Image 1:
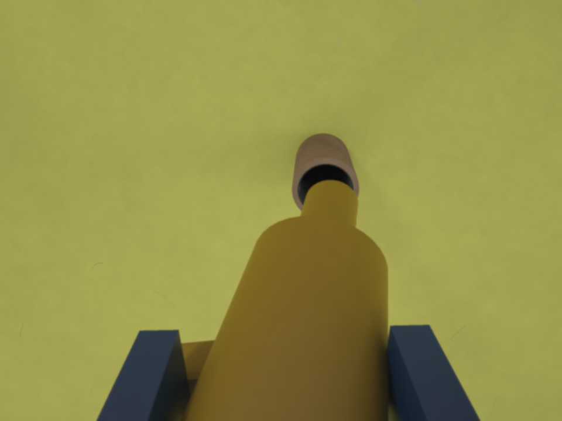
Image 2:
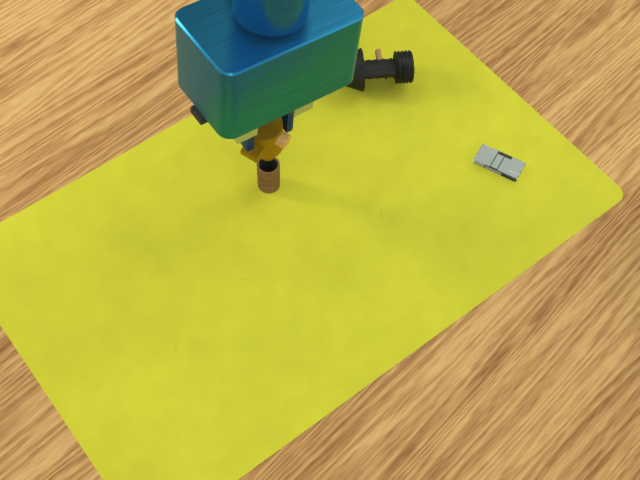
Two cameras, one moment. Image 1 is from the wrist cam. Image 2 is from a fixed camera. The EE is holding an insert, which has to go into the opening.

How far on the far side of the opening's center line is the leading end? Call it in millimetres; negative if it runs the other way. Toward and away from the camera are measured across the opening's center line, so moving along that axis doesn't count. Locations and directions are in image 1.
-1

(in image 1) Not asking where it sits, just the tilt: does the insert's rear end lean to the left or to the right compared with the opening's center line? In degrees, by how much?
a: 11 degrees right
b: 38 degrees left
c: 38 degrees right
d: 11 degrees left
d

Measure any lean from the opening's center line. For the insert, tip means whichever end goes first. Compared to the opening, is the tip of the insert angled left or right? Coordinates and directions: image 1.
Right.

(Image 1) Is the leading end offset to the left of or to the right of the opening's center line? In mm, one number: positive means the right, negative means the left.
1

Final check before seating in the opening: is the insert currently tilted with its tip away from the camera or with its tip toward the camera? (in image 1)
It is tilted with its tip 11° toward the camera.

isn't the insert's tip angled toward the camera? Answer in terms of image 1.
yes
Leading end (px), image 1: (331, 201)
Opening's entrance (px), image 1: (325, 190)
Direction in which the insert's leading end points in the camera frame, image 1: [0.23, -0.60, 0.77]
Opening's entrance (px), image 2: (268, 164)
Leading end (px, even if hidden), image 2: (267, 153)
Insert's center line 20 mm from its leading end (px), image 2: (266, 143)
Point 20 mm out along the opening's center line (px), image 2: (267, 147)
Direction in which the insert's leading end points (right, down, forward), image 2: [-0.02, 0.27, 0.96]
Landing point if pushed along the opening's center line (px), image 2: (268, 162)
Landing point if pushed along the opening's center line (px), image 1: (329, 184)

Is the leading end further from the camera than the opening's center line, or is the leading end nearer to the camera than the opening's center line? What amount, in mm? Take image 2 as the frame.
2 mm further

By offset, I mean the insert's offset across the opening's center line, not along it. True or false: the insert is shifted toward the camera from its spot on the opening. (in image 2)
False

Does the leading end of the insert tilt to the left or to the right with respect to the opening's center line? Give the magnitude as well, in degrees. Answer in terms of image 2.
1 degree right

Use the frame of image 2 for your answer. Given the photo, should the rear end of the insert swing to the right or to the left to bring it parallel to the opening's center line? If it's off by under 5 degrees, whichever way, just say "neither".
neither
